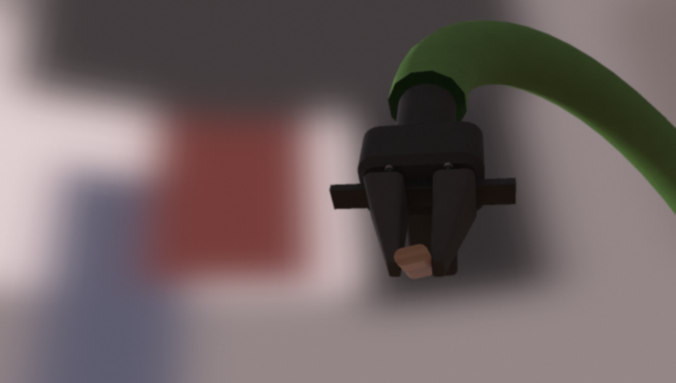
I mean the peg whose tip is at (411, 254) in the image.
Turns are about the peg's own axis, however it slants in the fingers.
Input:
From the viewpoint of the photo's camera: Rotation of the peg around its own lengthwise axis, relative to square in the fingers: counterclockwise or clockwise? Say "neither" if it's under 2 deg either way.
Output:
counterclockwise
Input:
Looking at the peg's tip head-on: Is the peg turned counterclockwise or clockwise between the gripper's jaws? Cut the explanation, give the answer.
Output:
counterclockwise
